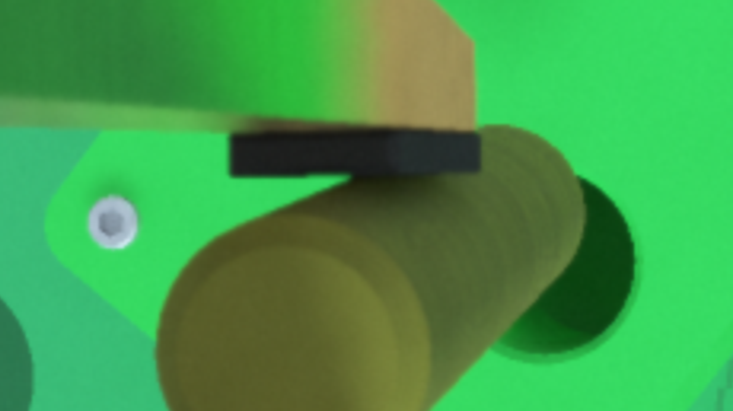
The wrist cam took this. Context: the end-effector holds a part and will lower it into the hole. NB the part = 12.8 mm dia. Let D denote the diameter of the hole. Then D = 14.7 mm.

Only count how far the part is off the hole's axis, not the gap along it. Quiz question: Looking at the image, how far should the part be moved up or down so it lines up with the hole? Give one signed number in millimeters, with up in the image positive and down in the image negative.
-4.2 mm

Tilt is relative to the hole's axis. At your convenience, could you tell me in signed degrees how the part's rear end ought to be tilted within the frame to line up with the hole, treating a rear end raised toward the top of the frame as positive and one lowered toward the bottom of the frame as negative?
+4°

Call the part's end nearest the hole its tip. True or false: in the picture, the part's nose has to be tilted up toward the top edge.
False

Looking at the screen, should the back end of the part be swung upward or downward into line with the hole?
upward

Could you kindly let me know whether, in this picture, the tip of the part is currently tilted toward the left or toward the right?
The tip is tilted toward the left.
